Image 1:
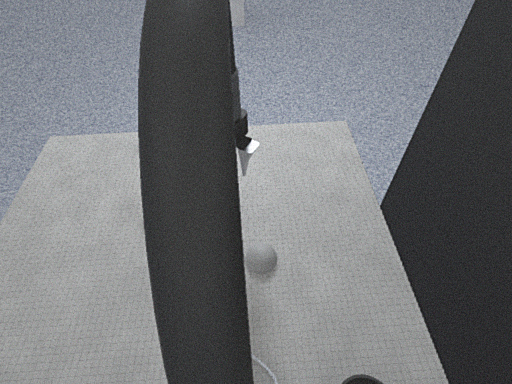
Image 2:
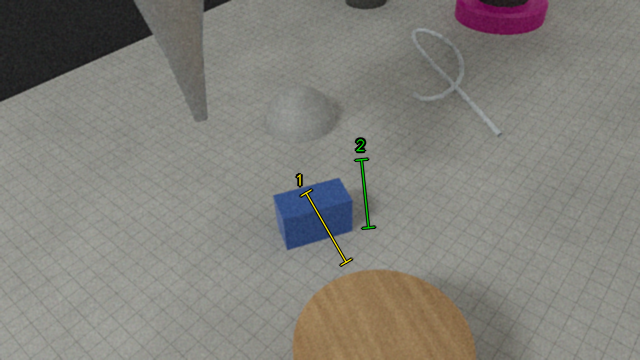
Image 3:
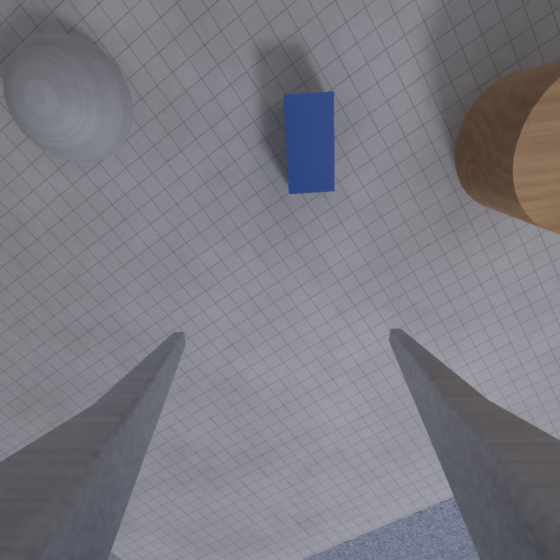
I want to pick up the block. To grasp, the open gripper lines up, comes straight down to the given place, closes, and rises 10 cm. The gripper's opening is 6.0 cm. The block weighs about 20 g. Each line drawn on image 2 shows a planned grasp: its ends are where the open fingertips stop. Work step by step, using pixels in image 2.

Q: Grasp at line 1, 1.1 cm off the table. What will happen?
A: Open fingertips: [306, 192] and [346, 262]
Way in: clear.
The fingers overlap it by 1.4 cm from their tips.
Width at the pads: 2.0 cm
Once gripped, the pads press on it head-on.
Weight: about 20 g
Center of mass: [313, 213], 0.3 cm horizontally from the middle of where it's gripped
The pads can hold that.
Answer: It's held firmly, and lifts cleanly.
